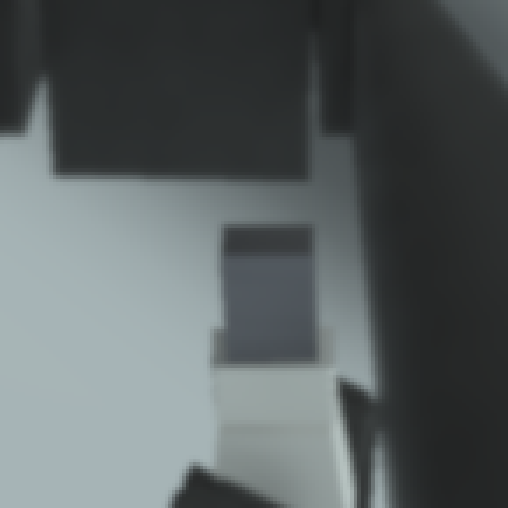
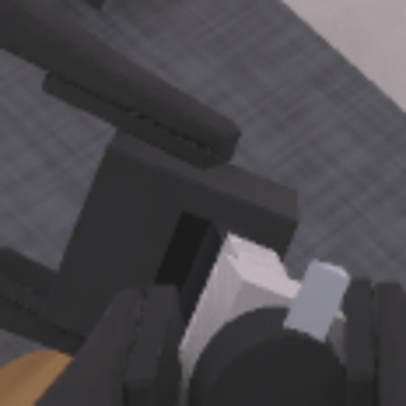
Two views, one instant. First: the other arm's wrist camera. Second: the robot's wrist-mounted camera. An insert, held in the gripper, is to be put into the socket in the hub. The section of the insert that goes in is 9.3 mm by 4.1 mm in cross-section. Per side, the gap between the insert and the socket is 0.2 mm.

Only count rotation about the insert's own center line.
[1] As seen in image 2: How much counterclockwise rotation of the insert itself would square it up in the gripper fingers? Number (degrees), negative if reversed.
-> 25
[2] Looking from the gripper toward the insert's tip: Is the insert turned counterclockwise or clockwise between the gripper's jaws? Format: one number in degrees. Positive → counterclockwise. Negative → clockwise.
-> -25
